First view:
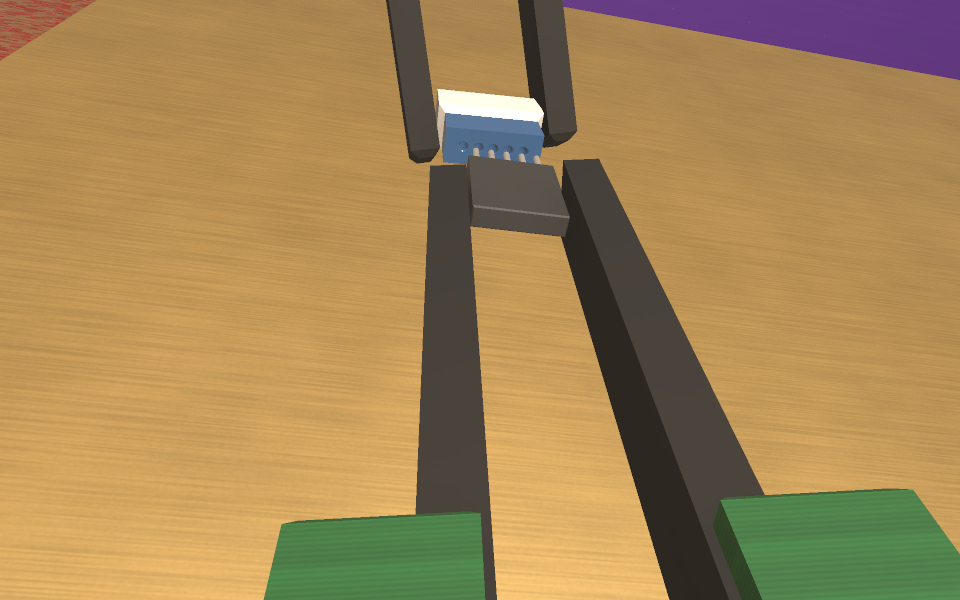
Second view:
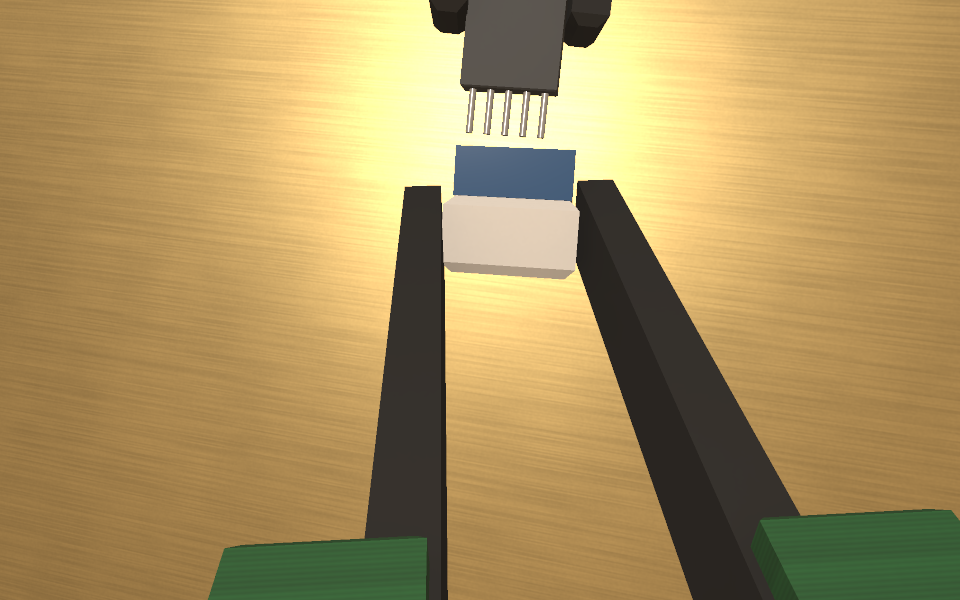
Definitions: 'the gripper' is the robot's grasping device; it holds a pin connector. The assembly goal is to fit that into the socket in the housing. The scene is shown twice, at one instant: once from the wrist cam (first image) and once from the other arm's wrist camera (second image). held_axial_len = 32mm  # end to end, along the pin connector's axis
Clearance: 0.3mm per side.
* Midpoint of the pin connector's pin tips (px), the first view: (506, 154)
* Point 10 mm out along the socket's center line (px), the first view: (498, 166)
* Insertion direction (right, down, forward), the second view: [-0.06, 0.99, 0.09]
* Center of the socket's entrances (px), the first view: (493, 149)
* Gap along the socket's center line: 2.8 mm
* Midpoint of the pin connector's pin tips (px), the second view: (504, 135)
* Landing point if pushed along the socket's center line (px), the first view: (504, 149)
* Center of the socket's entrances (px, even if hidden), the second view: (517, 150)
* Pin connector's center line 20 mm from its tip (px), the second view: (515, 29)
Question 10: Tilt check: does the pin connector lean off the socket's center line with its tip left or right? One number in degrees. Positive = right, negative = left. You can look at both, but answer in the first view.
+2
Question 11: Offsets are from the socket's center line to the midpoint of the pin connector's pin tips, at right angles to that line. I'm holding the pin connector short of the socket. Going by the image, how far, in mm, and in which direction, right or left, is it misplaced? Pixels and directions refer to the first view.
2.5 mm, right
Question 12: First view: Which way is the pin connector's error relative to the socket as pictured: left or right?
Right
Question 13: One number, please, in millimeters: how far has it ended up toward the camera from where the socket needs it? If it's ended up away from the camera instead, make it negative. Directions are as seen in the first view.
-0.9 mm
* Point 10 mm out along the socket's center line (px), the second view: (520, 98)
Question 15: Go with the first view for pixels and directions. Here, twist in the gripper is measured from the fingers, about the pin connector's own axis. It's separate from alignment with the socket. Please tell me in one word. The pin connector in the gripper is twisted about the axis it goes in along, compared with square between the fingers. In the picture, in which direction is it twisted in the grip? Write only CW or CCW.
CW
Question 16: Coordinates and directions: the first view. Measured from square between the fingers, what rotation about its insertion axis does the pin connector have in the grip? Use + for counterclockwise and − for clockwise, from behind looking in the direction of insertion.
-10°
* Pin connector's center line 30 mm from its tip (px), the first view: (518, 216)
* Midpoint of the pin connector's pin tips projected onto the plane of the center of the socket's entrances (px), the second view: (503, 150)
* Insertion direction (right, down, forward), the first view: [-0.08, -0.58, 0.81]
